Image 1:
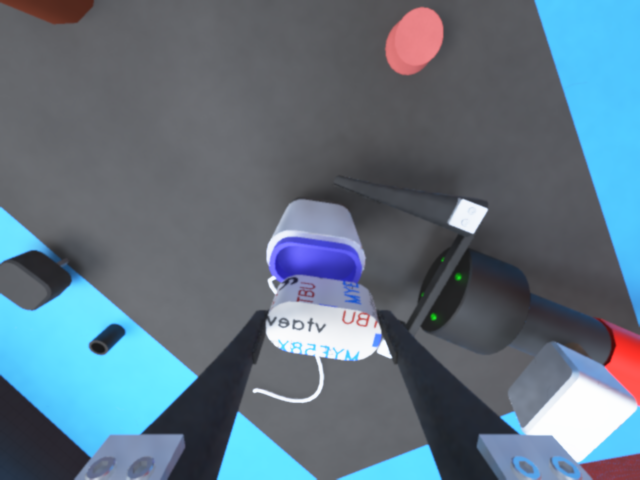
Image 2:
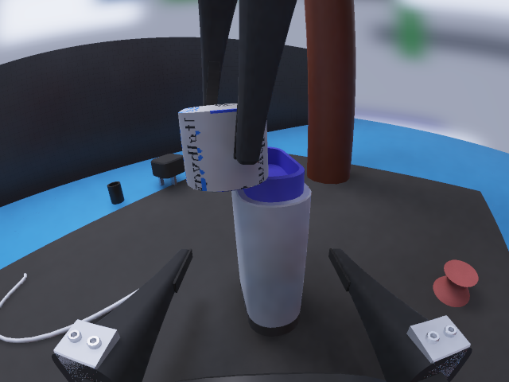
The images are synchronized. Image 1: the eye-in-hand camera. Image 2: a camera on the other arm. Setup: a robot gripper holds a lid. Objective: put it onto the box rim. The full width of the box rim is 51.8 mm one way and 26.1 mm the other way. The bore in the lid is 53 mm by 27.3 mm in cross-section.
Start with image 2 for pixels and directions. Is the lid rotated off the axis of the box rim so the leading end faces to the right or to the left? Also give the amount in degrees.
0 degrees

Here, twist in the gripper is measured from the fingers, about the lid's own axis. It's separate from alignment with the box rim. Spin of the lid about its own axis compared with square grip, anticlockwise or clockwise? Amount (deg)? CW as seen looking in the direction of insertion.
8 degrees clockwise

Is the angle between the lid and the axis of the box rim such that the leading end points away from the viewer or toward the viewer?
Toward

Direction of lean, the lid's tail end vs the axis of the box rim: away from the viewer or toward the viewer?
Away

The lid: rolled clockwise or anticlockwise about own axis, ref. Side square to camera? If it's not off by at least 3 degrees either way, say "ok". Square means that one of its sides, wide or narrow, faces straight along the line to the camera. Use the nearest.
Anticlockwise

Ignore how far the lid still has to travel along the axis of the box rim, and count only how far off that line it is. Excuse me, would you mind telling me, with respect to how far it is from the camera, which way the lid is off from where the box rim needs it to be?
Too near the camera

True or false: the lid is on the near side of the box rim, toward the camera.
True
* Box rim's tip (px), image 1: [315, 267]
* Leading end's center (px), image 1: [324, 301]
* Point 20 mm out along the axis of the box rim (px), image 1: [314, 286]
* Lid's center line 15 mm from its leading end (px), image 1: [323, 318]
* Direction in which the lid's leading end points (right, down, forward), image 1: [0.05, -0.37, 0.93]
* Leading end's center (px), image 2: [224, 167]
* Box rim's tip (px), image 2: [266, 159]
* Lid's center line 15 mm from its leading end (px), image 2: [221, 132]
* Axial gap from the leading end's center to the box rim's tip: 1 mm
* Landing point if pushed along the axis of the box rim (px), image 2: [224, 169]
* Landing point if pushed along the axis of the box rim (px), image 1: [324, 300]

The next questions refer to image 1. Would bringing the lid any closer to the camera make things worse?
No
